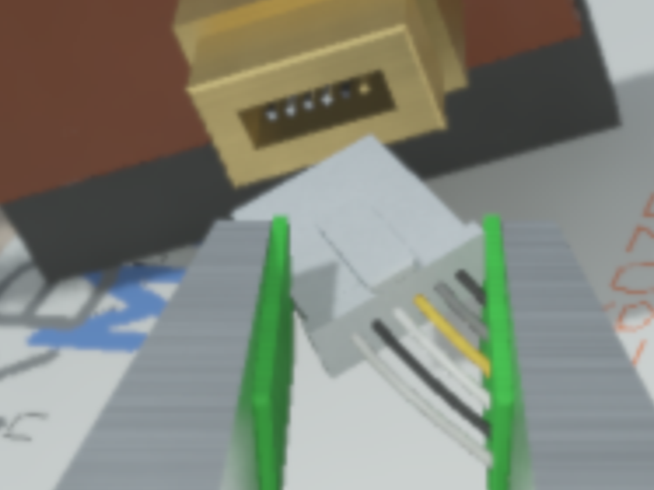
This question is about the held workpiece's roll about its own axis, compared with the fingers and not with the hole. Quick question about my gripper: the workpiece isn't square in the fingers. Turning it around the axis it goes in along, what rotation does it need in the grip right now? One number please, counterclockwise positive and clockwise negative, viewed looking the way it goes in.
-22°

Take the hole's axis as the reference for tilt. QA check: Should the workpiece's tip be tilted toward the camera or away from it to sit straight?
The tip should be tilted 13° toward the camera.

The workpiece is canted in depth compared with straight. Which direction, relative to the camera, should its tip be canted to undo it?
Toward the camera

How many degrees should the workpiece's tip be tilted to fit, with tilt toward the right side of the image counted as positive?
21°

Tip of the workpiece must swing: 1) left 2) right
2
